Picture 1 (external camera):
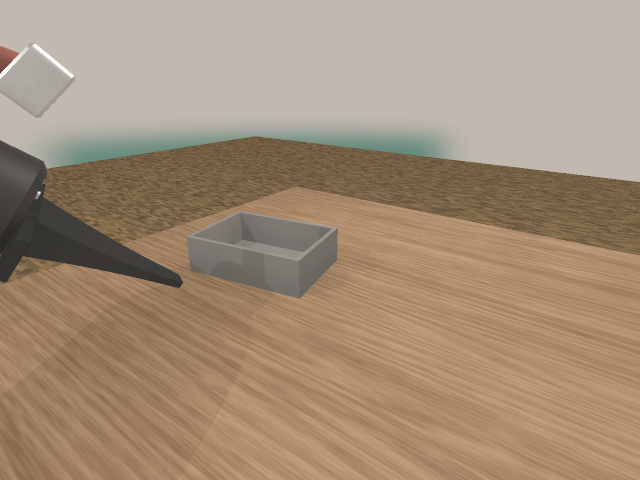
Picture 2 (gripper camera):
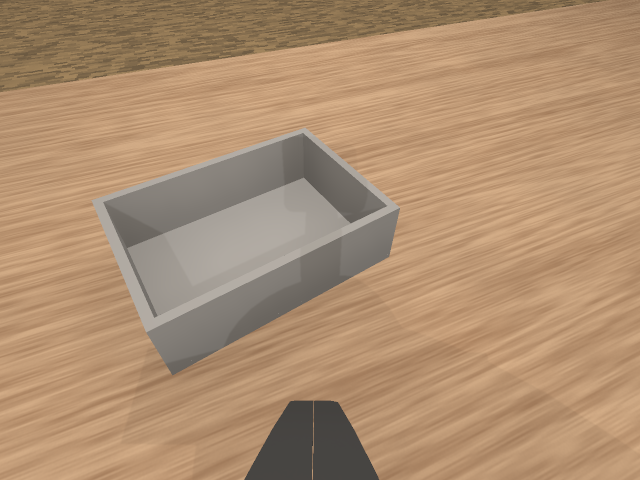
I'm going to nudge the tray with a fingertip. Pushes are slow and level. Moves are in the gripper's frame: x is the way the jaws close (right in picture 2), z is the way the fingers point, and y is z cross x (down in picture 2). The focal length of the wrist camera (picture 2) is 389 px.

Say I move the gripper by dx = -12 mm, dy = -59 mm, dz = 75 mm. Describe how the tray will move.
It slides, and turns counterclockwise by about 25° (seen from above).

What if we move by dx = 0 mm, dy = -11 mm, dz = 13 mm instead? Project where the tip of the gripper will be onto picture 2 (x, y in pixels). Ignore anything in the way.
(314, 356)

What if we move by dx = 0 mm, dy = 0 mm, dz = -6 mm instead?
(313, 416)

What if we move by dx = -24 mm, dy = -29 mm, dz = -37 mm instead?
(204, 377)

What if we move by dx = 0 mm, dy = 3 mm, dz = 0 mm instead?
(312, 413)

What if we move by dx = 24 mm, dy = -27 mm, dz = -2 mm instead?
(394, 330)

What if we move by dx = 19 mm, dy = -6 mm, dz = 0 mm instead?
(373, 388)
